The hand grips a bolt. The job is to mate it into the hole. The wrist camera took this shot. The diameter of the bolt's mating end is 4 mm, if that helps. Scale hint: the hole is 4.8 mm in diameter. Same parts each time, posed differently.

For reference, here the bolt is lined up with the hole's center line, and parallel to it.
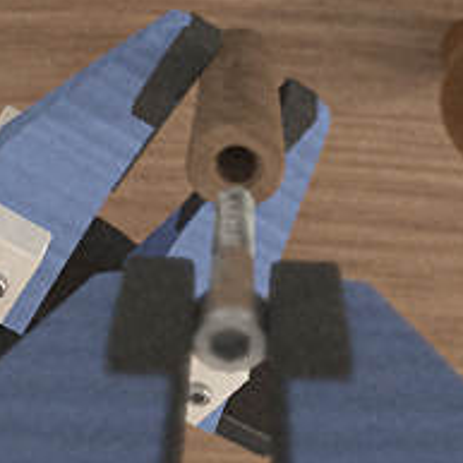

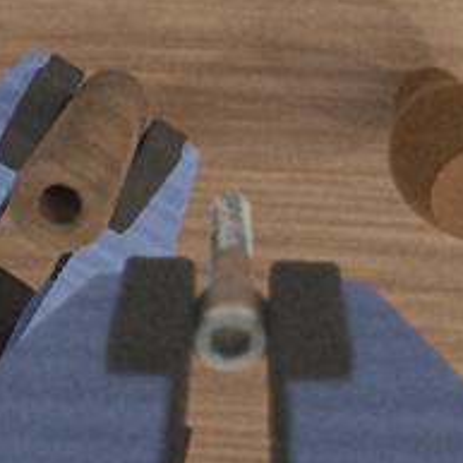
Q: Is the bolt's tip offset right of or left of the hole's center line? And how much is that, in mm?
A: 17.1 mm right
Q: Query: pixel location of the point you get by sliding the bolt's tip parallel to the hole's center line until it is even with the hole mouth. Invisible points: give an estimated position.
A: (231, 202)
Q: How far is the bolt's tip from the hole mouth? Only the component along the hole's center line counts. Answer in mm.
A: 1.5 mm

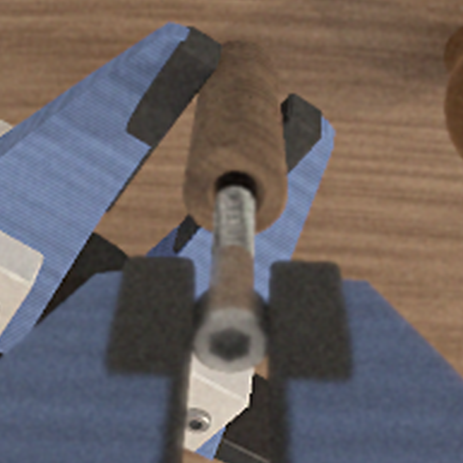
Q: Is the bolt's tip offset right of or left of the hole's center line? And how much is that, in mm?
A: 0.0 mm
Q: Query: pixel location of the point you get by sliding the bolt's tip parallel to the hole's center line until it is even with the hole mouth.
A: (235, 192)
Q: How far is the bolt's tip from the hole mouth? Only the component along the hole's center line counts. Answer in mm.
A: 2.5 mm

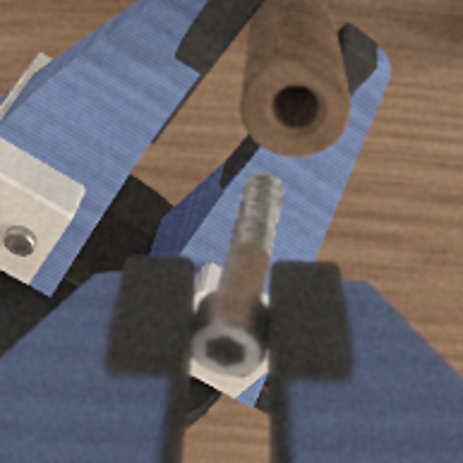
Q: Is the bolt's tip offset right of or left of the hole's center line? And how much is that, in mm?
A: 3.1 mm left
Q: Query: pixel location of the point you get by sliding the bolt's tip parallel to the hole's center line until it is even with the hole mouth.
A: (265, 171)
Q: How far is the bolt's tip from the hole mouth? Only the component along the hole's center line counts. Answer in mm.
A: 3.6 mm

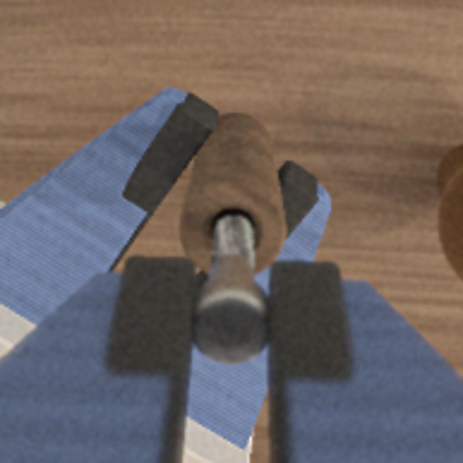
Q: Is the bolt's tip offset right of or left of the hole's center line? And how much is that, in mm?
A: 0.1 mm right
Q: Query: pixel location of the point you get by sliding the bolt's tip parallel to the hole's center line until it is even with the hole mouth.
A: (233, 232)
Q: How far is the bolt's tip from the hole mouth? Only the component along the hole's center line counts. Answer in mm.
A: 0.2 mm

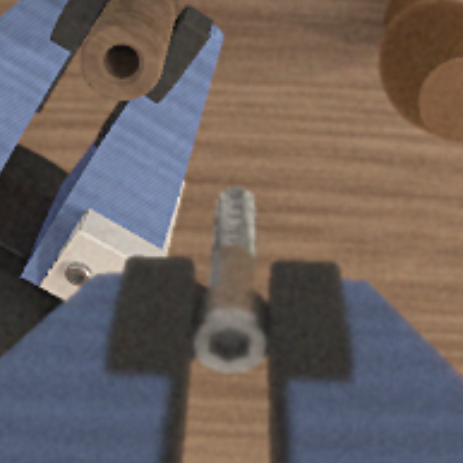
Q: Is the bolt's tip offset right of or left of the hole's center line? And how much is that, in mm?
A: 15.6 mm right
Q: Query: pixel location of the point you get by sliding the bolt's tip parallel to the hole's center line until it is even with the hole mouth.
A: (234, 101)
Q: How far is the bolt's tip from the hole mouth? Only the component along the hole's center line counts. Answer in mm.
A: 29.5 mm

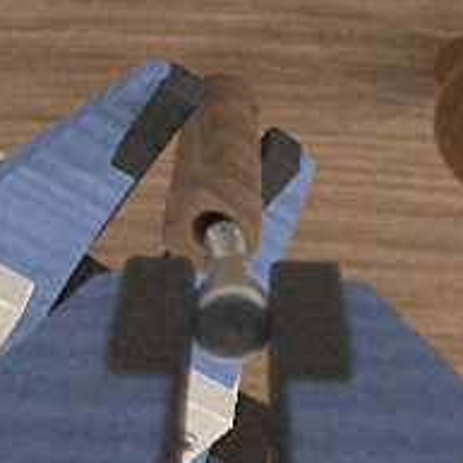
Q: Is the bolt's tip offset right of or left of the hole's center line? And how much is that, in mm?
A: 1.2 mm right
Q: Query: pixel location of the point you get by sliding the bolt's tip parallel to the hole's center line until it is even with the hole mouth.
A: (224, 219)
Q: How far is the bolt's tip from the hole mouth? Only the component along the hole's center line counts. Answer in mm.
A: 4.3 mm

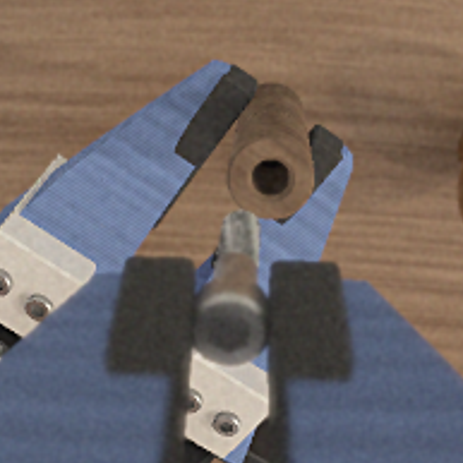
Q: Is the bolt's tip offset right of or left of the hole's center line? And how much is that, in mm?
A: 2.9 mm left
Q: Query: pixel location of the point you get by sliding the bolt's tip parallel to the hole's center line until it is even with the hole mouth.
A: (247, 173)
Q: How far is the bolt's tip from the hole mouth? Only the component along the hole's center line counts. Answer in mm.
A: 19.5 mm
